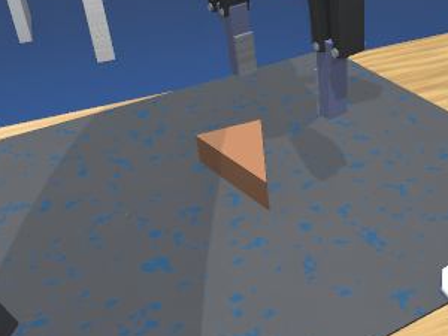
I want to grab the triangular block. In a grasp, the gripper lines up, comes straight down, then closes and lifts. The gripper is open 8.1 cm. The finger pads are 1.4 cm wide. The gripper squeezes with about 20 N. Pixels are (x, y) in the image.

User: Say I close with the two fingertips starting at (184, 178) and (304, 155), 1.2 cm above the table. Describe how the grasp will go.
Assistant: It's held firmly, and lifts cleanly.
